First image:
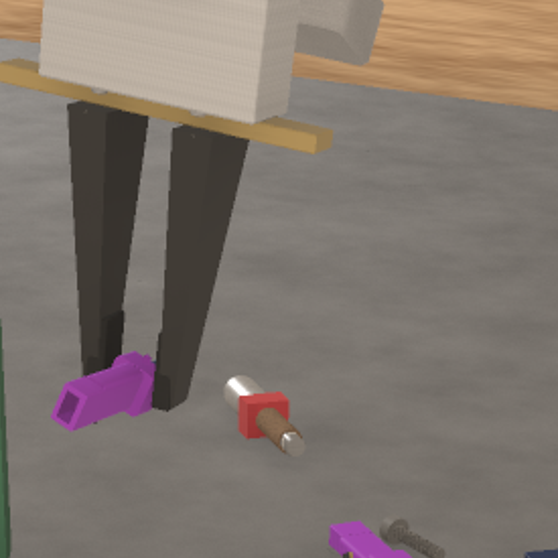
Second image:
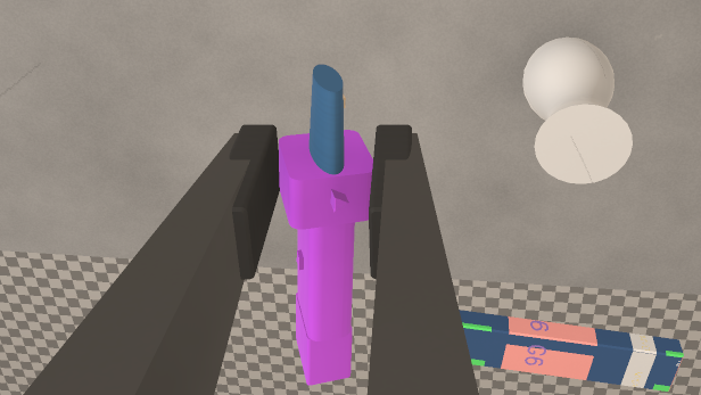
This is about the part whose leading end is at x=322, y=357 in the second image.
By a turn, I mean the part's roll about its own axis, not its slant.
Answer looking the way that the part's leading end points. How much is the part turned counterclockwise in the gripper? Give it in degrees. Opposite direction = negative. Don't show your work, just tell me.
+18
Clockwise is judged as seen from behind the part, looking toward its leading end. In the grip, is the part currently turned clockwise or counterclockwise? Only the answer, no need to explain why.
Counterclockwise
